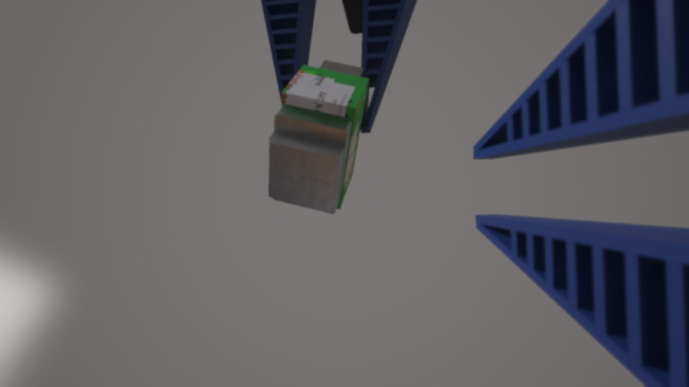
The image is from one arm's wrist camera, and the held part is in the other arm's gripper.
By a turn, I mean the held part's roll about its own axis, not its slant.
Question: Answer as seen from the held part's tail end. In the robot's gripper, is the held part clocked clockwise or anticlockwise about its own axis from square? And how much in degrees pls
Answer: anticlockwise, 14 degrees
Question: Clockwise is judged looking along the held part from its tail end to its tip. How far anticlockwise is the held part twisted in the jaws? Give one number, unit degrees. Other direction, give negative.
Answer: 14
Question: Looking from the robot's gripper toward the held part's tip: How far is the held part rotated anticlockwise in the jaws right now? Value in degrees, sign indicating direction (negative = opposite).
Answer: 14
